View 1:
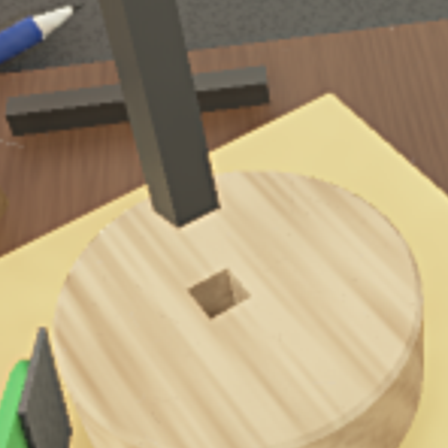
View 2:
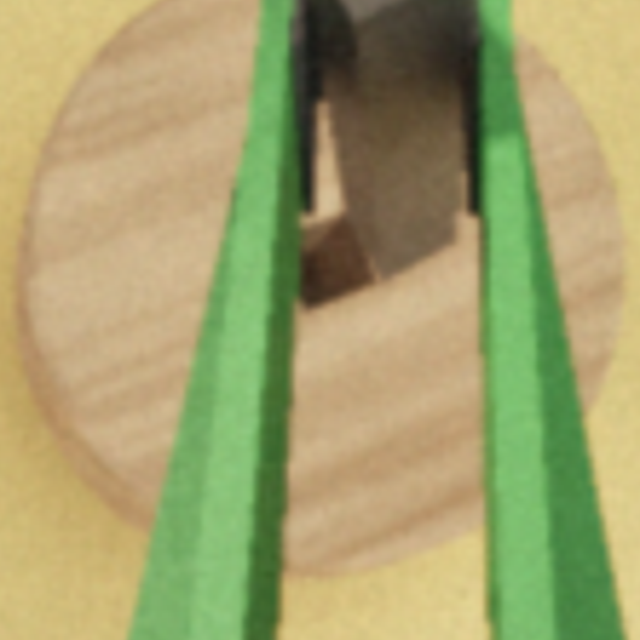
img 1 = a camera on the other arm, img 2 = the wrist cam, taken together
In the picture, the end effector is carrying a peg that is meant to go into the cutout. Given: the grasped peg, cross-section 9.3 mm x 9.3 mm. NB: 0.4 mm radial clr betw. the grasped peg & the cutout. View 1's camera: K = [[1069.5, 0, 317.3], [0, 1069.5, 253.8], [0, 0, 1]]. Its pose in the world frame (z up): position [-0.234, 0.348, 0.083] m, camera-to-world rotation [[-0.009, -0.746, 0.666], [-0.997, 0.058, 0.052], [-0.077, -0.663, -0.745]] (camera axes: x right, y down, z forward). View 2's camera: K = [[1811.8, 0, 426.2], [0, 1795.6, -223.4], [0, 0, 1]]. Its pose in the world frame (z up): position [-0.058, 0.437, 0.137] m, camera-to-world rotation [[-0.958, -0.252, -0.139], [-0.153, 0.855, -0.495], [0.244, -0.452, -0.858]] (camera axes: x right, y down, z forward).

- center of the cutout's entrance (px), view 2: (325, 260)
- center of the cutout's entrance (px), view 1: (219, 293)
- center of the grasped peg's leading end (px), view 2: (400, 226)
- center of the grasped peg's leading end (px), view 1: (186, 209)
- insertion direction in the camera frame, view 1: [0.08, 0.66, 0.74]
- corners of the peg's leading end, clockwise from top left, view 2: (343, 209), (416, 169), (457, 242), (383, 284)
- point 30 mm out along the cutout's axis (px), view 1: (195, 190)
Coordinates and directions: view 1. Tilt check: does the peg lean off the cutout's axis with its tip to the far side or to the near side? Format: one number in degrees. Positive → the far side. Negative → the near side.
-14.1
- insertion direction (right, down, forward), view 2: [-0.24, 0.45, 0.86]
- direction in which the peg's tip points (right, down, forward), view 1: [0.13, 0.82, 0.56]
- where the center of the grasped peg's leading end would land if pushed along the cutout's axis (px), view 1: (209, 305)
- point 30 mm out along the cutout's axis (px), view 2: (379, 200)
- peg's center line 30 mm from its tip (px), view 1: (151, 60)
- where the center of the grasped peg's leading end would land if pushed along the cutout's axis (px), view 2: (347, 279)
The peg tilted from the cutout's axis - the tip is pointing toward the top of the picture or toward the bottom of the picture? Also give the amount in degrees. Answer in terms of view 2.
up, 0.9°
